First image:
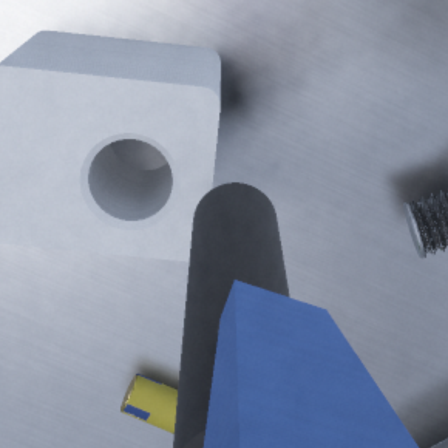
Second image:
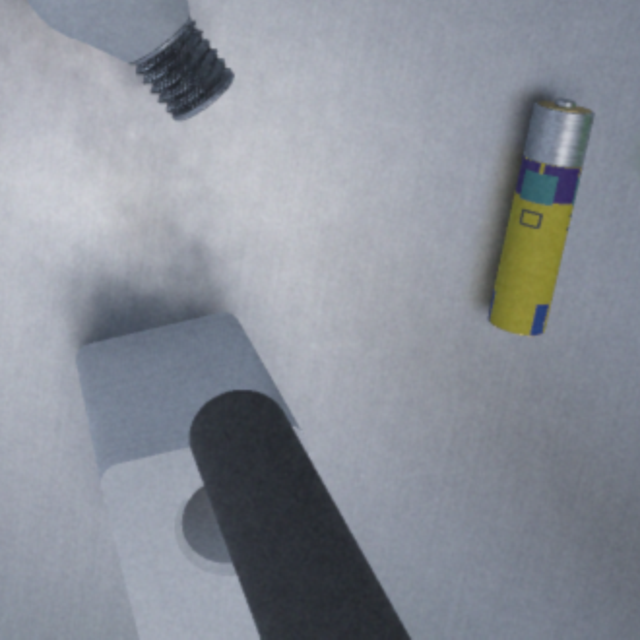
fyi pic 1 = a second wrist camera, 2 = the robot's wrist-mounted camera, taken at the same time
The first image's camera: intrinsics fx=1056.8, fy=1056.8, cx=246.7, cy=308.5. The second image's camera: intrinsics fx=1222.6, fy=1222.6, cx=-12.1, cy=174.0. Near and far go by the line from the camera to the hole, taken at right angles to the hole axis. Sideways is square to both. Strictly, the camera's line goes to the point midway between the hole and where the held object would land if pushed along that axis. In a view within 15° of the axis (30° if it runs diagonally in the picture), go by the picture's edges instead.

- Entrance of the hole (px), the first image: [129, 182]
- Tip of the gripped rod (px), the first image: [235, 223]
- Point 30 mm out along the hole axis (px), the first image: [114, 231]
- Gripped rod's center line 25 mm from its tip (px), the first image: [236, 270]
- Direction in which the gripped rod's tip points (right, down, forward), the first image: [-0.02, -0.37, 0.93]
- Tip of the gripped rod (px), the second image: [239, 435]
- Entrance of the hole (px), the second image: [231, 525]
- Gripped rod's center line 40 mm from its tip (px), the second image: [309, 589]
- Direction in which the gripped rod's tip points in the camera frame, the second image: [-0.01, -0.25, 0.97]
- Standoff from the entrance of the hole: 9 mm
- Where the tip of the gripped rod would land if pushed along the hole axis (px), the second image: [228, 411]
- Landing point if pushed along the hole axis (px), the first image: [234, 210]

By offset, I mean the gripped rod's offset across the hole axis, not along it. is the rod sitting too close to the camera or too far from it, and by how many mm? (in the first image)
too far from the camera, 3 mm

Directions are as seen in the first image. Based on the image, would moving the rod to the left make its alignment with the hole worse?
No

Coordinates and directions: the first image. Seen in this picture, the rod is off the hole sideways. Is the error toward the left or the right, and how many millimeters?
Toward the right, 20 mm

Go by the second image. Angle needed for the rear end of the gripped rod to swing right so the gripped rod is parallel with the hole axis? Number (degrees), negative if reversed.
0
